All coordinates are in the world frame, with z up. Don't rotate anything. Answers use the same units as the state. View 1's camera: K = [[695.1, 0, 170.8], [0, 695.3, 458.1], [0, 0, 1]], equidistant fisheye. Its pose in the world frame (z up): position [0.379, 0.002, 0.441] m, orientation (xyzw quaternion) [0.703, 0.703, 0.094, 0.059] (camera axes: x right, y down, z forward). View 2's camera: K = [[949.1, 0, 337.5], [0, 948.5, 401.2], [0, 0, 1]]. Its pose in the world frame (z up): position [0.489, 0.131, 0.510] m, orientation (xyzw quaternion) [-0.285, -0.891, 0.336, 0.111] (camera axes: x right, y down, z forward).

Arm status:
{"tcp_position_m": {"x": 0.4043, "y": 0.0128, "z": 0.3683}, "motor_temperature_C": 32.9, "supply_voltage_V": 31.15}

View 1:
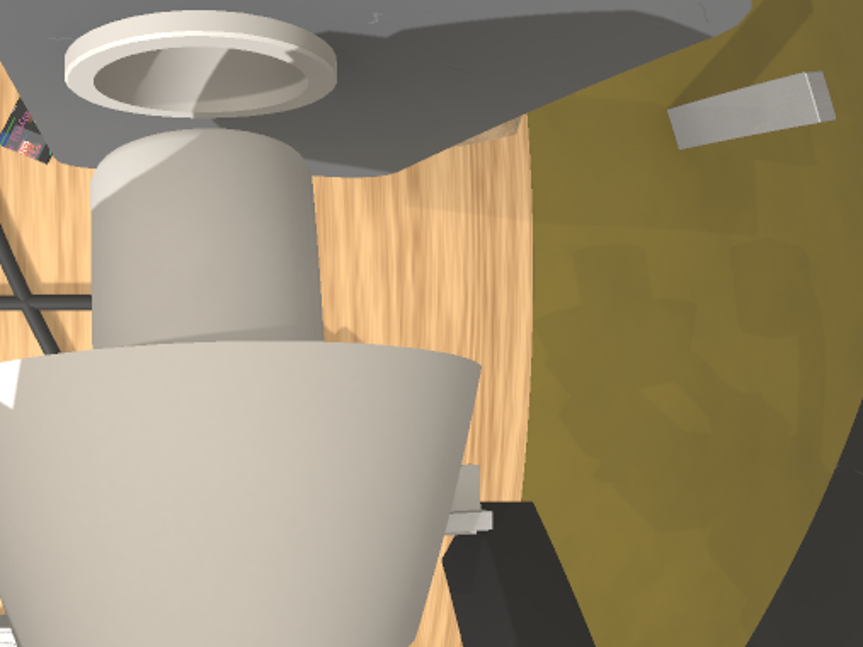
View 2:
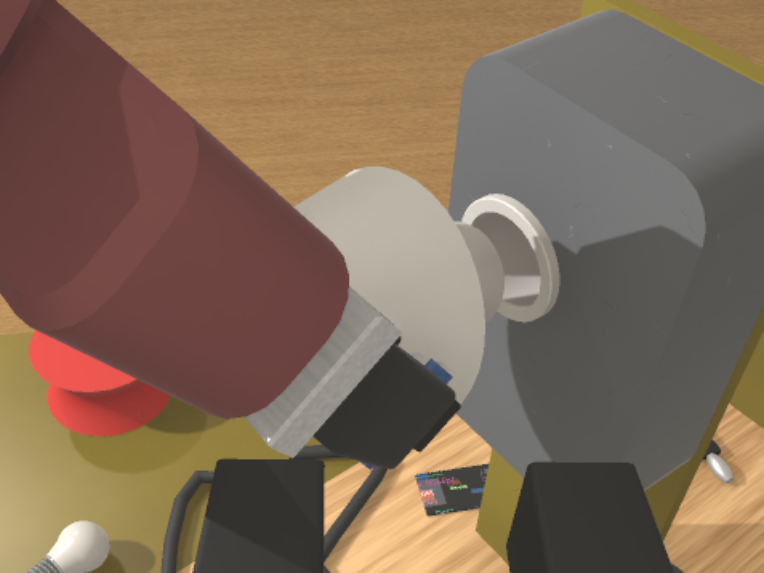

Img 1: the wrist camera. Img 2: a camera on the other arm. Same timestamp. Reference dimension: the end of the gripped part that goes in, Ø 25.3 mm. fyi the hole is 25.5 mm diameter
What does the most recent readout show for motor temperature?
32.9 C
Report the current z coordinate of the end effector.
0.3683
